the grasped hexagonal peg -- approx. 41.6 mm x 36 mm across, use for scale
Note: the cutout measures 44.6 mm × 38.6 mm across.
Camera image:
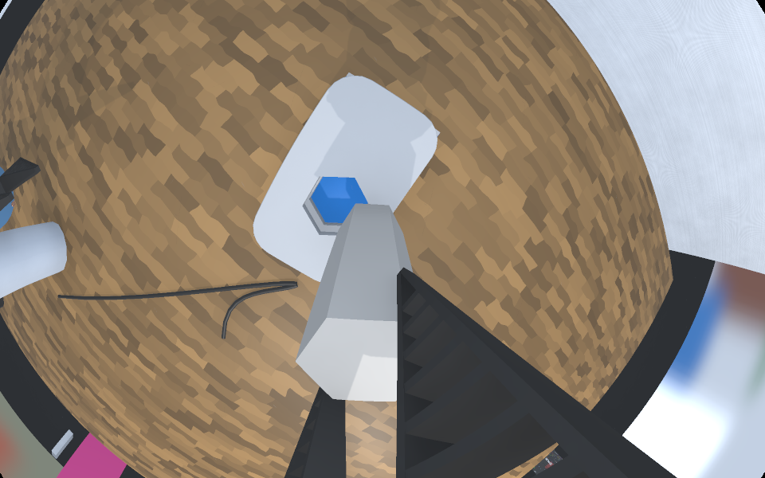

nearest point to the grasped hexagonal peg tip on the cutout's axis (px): (335, 208)
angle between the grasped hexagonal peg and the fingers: 0°
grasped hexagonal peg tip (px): (370, 231)
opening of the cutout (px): (336, 207)
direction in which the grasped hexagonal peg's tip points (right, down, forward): [-0.02, -0.39, 0.92]
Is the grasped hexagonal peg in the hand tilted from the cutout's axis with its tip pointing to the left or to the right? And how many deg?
1° right
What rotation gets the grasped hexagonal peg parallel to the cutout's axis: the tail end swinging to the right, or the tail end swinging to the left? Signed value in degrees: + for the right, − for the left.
1
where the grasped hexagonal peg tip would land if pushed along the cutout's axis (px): (370, 229)
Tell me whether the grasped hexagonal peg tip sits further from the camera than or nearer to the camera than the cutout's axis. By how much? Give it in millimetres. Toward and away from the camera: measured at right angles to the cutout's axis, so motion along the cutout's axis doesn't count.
11.2 mm further
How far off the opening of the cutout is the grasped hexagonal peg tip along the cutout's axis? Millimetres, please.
Can't tell exactly when looking along the axis: about 0 to 18 mm. A look from the side would help.
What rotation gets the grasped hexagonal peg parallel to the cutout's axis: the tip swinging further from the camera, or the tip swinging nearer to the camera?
further
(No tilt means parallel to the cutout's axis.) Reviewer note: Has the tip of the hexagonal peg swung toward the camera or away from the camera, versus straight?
The tip has swung 3° toward the camera.
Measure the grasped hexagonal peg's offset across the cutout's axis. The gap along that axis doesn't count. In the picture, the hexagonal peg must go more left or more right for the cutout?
More left
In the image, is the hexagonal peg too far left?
No
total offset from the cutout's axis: 26.9 mm
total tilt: 3°
